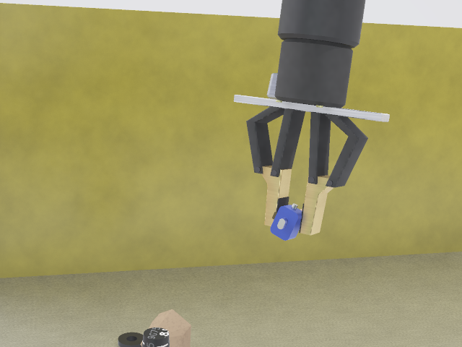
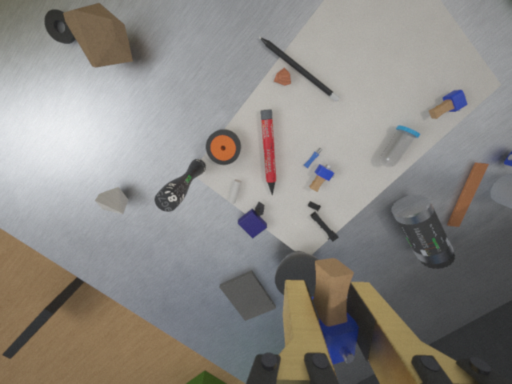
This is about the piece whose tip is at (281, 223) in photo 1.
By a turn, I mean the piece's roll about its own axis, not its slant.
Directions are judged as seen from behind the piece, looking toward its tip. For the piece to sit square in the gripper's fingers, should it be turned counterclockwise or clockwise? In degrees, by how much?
clockwise, 17°
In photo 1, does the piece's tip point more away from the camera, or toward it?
toward
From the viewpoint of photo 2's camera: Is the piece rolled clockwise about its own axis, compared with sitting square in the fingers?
no
